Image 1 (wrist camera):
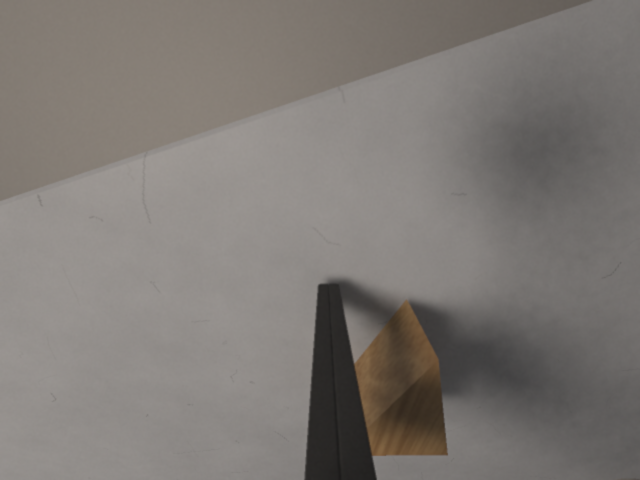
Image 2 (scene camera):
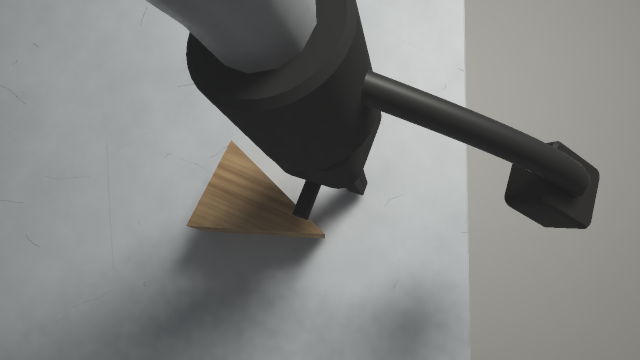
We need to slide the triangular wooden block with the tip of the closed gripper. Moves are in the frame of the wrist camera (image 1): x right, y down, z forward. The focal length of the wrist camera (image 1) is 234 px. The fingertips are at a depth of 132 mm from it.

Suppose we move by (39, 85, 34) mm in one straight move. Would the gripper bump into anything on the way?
Yes

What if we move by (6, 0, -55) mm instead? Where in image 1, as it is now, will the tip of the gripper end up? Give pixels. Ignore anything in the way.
(350, 324)

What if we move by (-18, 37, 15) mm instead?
(299, 343)
